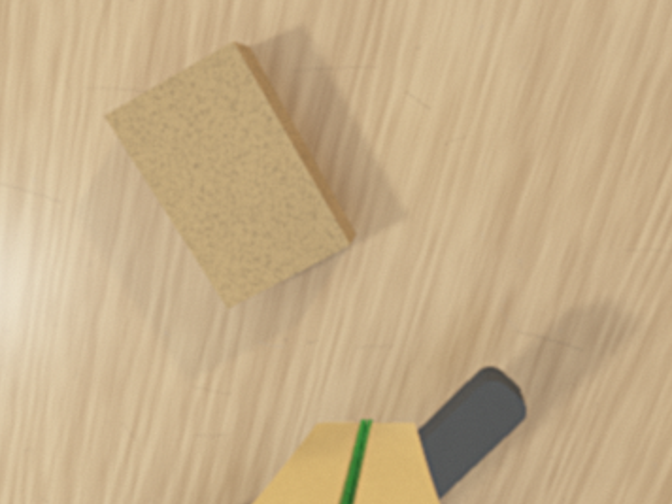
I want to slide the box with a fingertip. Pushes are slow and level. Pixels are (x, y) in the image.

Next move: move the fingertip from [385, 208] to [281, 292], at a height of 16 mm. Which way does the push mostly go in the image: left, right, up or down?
left

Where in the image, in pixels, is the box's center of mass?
[238, 179]

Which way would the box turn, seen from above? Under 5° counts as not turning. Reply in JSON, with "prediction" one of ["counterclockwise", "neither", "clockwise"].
{"prediction": "clockwise"}
